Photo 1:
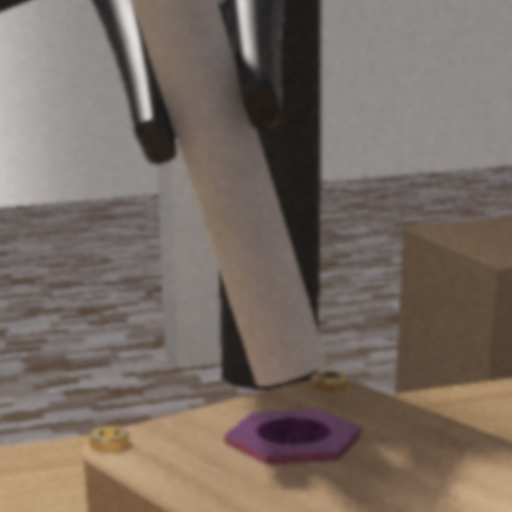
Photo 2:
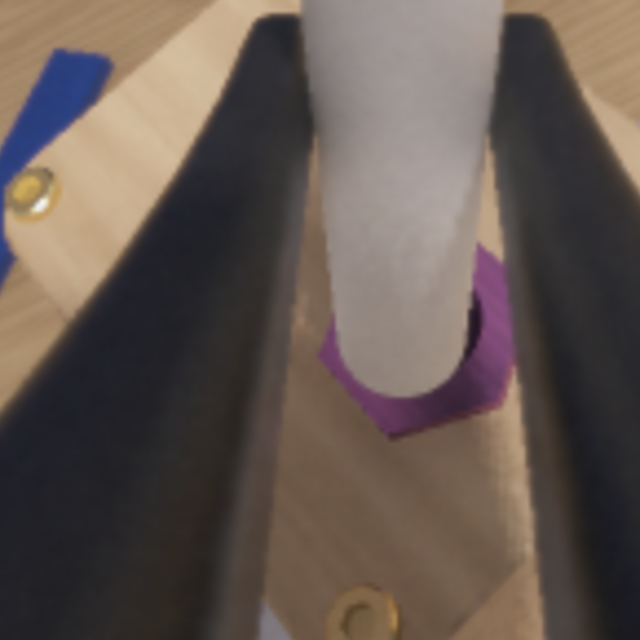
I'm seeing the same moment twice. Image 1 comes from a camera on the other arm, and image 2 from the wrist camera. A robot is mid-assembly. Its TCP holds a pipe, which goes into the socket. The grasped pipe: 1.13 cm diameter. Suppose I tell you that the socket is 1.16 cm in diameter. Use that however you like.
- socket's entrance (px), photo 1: x=293, y=430
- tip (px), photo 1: x=291, y=371
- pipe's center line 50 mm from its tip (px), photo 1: x=187, y=41
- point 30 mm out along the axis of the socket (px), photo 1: x=295, y=235
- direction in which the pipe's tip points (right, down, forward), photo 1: [0.32, 0.90, 0.30]
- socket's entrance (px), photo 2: x=423, y=324
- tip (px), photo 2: x=401, y=332
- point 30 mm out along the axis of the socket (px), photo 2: x=310, y=167
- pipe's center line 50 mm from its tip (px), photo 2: x=401, y=46
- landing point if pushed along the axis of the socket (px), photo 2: x=428, y=368
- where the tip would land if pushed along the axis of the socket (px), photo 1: x=291, y=420
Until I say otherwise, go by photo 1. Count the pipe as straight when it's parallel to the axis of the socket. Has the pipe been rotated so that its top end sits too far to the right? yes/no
no
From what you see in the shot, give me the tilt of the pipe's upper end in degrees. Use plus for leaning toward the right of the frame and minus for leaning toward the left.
-18°
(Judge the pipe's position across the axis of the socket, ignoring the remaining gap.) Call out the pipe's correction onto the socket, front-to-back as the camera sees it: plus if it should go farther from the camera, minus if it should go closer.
-4.4 mm
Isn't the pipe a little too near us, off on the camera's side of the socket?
No
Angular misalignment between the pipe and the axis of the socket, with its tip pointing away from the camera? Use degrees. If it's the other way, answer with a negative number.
-6
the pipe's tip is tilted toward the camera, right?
yes
